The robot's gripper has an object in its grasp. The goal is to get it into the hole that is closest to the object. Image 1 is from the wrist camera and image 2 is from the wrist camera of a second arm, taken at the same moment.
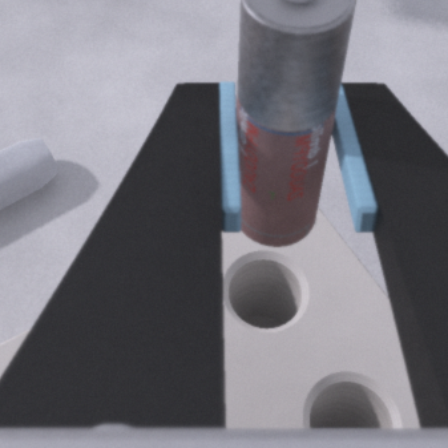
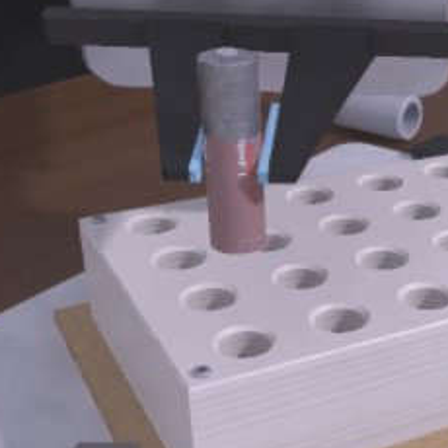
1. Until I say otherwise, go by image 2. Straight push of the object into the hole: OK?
Yes. It's lined up and straight, so push it straight in.
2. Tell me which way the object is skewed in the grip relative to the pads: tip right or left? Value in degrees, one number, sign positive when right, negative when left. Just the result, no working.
-0.1
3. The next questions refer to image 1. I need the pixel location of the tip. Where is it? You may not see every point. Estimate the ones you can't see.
(274, 211)
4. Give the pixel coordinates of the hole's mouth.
(265, 289)
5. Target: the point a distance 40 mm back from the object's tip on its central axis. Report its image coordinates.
(292, 48)
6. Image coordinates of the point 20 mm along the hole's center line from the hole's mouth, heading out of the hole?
(271, 238)
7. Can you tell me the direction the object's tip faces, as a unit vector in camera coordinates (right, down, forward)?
[0.00, 0.69, 0.72]
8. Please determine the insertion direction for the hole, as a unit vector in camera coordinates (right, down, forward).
[0.00, 0.69, 0.72]
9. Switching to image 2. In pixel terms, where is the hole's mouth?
(244, 340)
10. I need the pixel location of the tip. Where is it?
(238, 243)
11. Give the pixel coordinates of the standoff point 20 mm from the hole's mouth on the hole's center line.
(240, 276)
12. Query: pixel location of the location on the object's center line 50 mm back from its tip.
(227, 55)
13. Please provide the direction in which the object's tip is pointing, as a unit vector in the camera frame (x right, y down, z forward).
[-0.05, 0.89, 0.45]
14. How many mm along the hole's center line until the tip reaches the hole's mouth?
29.6 mm
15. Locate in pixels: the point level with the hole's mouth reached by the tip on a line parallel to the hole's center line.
(244, 340)
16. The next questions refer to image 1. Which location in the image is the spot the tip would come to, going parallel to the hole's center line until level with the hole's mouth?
(265, 291)
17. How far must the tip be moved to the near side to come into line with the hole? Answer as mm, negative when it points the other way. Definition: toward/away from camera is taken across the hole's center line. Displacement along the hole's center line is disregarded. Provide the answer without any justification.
-0.3
